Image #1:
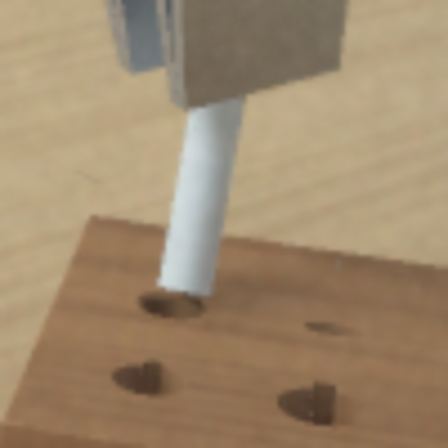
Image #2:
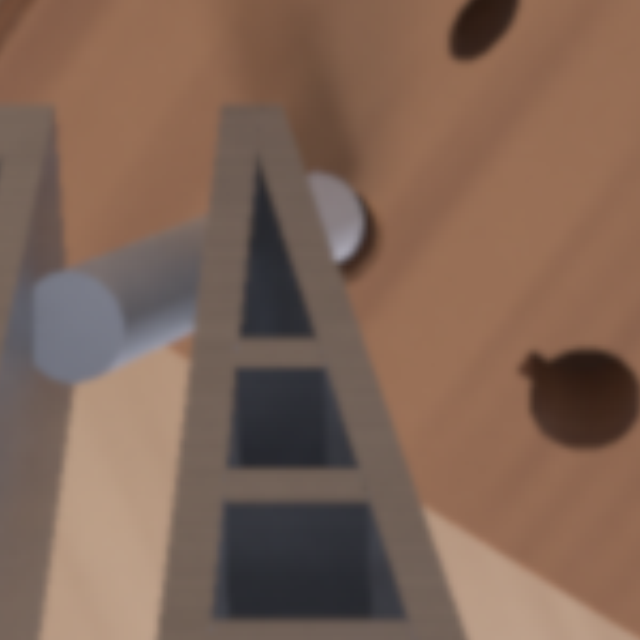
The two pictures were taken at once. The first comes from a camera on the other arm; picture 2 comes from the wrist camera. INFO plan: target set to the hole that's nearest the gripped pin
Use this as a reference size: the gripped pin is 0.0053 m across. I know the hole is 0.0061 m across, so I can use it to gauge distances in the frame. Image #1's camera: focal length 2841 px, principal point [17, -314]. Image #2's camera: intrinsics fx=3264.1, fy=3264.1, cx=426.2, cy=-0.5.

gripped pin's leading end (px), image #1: [184, 291]
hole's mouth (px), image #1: [172, 305]
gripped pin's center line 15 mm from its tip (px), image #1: [211, 140]
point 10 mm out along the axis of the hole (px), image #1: [182, 208]
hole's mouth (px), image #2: [324, 233]
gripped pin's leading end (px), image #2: [318, 219]
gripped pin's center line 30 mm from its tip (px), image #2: [121, 305]
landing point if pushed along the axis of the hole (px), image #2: [319, 211]
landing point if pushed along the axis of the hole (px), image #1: [183, 302]
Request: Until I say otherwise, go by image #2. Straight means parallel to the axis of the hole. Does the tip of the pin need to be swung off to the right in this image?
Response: No.
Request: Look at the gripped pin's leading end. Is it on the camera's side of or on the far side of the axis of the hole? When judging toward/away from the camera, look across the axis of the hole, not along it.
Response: camera's side
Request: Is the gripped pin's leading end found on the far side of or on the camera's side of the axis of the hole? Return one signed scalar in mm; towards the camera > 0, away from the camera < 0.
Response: 1.4
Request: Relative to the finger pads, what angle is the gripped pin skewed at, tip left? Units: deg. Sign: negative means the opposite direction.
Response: -16.6
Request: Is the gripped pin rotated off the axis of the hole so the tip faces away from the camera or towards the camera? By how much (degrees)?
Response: away, 13.9 degrees
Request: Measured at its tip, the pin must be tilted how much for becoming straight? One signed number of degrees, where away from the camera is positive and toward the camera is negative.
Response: -13.9°
